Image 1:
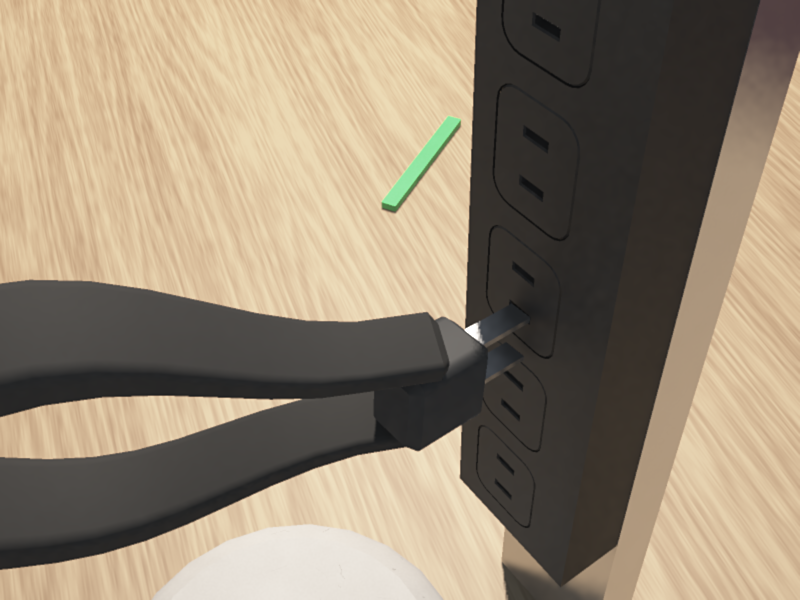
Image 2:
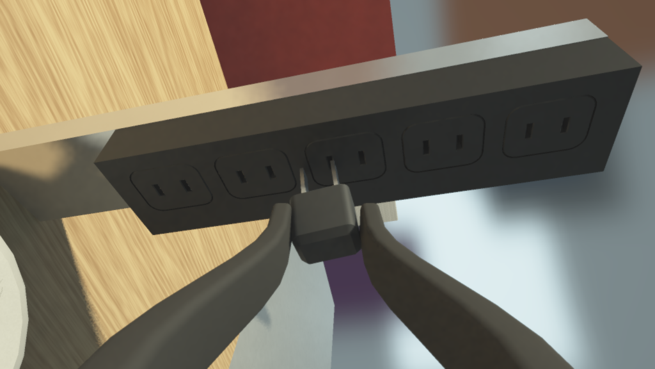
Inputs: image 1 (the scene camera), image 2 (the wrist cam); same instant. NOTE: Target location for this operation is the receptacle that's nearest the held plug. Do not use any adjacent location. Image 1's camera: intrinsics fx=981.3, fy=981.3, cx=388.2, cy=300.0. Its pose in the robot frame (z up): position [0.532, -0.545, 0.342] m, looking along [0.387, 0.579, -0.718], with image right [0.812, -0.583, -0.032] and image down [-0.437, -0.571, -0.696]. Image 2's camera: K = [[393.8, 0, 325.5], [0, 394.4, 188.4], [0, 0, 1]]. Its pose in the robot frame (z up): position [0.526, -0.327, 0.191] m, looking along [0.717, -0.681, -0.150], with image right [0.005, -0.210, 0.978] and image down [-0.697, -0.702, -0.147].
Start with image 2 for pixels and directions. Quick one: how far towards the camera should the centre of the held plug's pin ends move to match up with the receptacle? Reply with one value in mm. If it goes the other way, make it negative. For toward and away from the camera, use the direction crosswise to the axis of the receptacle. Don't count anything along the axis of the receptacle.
+3.5
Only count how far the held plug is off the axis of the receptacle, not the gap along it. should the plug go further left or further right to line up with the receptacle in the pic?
further right
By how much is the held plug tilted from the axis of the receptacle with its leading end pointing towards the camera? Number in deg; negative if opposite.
+2
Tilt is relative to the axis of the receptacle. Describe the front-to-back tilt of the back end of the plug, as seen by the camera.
Leaning away from the camera
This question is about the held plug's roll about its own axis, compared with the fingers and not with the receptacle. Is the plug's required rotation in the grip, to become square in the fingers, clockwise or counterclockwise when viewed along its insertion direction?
Clockwise
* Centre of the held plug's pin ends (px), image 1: (518, 331)
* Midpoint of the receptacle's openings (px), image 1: (521, 293)
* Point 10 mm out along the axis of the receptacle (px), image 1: (488, 312)
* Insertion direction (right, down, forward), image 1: [0.81, -0.44, 0.39]
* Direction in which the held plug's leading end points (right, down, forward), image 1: [0.78, -0.40, 0.49]
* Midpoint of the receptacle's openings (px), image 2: (346, 160)
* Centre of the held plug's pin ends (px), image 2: (318, 169)
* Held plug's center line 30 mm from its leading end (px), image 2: (325, 227)
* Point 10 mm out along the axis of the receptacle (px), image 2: (347, 177)
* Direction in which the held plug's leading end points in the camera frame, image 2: [-0.10, -0.72, 0.69]
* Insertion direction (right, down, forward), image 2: [0.01, -0.70, 0.72]
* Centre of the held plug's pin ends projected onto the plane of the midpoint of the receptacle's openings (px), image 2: (318, 167)
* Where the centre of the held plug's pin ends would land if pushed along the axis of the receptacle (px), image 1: (521, 330)
